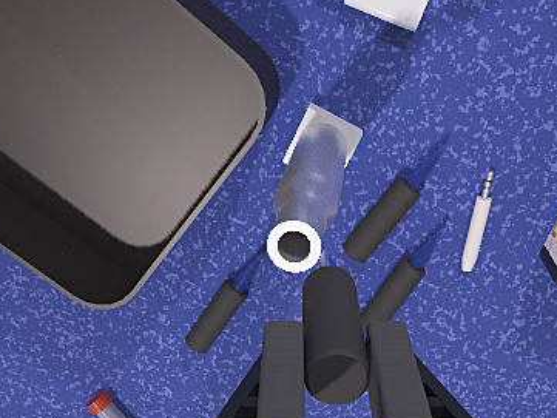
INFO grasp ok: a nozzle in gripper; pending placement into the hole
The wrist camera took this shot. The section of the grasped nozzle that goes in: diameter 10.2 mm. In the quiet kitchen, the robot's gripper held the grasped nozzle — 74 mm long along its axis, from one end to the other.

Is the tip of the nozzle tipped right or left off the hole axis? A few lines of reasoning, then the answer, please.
Tip at (325, 252)
50 mm back along its center line: (332, 328)
If it were straight, that would be at (313, 324)
The difference has a component of 19.9 px right
At about 3.9 px/mm, that's 19.9 / 3.9 = 5.1 mm
Its rear end leans asin(5.1 / 50) = 6° that way, so its tip points left
Answer: left
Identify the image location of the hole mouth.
(294, 246)
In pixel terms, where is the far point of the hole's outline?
(290, 262)
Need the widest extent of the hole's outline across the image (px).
34 px
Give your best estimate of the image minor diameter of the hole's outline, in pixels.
32 px
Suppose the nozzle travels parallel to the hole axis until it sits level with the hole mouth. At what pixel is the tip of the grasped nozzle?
(326, 249)
